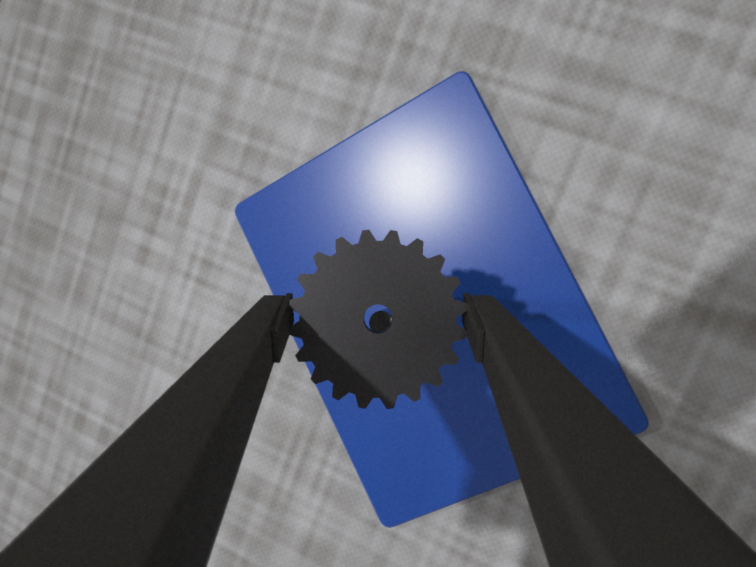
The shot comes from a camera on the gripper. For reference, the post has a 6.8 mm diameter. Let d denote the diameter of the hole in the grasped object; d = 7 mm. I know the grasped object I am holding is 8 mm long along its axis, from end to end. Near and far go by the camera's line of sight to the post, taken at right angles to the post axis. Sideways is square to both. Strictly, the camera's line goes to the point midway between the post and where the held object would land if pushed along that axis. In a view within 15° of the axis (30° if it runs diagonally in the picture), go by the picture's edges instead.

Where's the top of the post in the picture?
(381, 323)
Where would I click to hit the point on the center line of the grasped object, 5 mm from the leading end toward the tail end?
(377, 318)
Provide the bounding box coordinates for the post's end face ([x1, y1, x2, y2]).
[369, 310, 393, 335]
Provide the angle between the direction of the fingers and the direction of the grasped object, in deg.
22 degrees
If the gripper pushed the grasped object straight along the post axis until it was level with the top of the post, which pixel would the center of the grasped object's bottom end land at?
(383, 315)
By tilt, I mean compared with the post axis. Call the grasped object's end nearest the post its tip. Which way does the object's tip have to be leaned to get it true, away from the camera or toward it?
Toward
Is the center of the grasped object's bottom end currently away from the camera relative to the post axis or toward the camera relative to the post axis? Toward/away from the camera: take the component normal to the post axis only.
toward
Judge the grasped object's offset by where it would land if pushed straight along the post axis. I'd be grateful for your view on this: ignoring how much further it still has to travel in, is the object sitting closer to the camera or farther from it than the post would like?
closer
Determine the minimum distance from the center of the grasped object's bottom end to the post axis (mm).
2 mm
